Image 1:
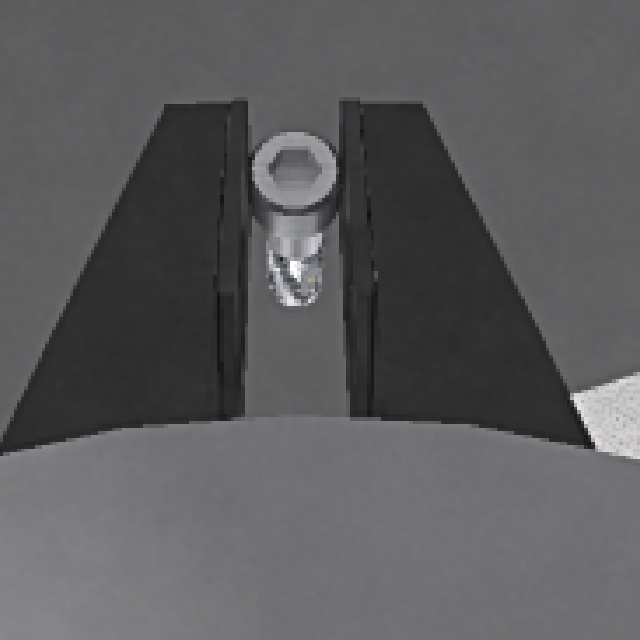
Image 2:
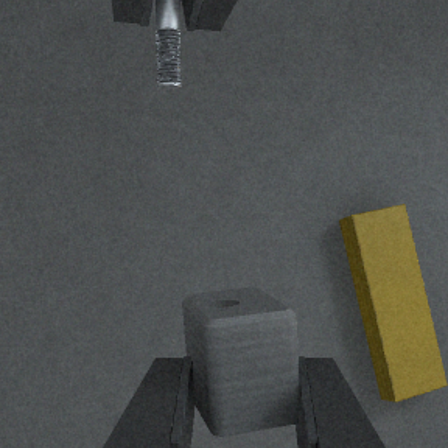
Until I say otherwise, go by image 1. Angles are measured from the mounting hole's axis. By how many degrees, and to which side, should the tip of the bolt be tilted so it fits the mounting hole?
5° to the right
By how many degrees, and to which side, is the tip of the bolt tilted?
5° to the left
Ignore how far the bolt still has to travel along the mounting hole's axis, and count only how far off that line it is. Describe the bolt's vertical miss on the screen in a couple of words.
Too far up
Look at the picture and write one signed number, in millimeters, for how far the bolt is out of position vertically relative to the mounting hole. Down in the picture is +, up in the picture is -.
-26.4 mm
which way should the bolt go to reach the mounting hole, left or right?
right
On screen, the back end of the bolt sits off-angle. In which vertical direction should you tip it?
Down
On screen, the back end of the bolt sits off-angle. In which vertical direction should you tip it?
Down
